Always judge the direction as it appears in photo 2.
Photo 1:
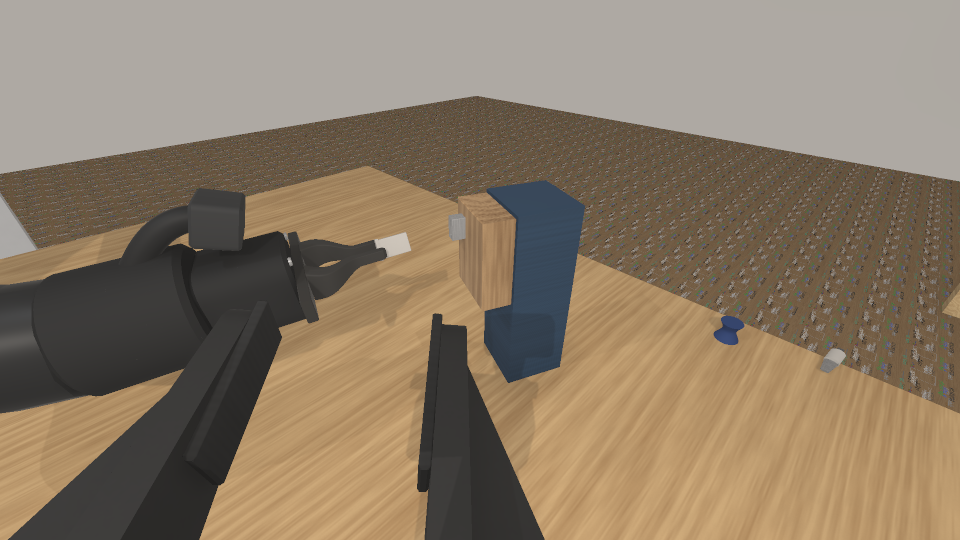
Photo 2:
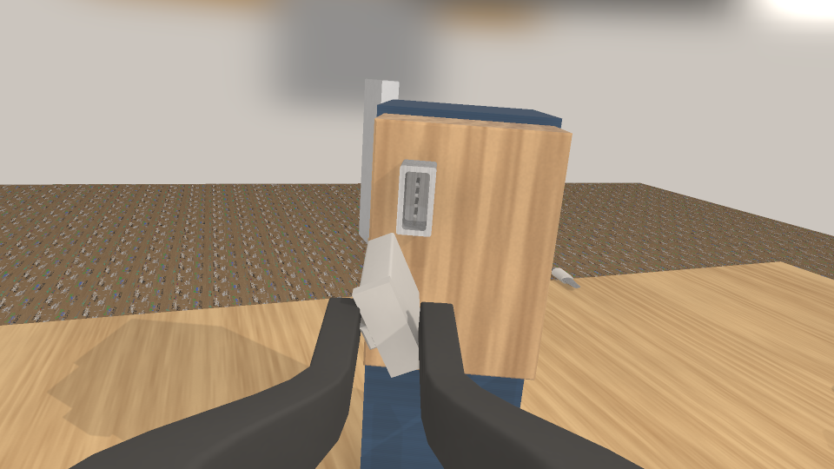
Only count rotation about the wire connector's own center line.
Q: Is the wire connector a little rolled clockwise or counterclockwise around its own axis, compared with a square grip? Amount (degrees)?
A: counterclockwise, 25°
